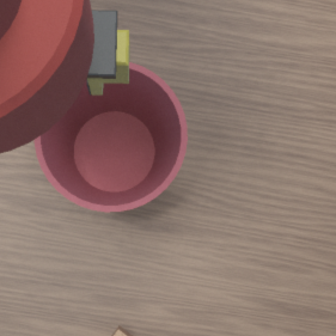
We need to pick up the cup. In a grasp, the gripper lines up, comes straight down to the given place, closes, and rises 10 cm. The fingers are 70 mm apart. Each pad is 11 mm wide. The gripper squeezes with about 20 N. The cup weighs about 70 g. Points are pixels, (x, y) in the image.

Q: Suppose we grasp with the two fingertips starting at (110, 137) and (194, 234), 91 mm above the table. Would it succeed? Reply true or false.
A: false
